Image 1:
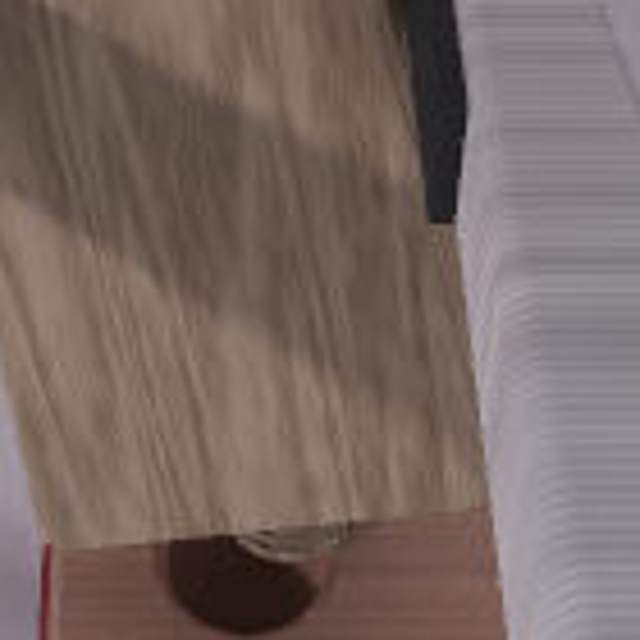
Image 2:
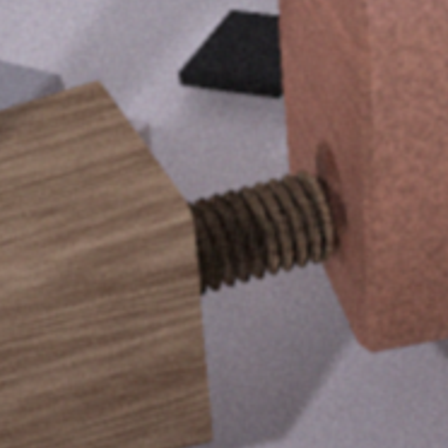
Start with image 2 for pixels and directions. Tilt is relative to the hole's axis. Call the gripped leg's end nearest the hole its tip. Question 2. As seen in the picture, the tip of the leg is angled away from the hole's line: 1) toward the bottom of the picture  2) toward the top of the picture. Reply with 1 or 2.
2
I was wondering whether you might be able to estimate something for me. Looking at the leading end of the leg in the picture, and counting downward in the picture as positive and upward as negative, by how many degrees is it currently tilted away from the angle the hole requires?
-5°
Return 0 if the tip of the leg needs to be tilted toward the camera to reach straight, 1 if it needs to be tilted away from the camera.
0
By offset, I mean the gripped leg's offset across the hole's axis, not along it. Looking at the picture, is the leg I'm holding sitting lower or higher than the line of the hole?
lower
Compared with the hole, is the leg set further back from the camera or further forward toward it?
Further back
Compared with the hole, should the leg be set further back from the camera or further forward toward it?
Further forward
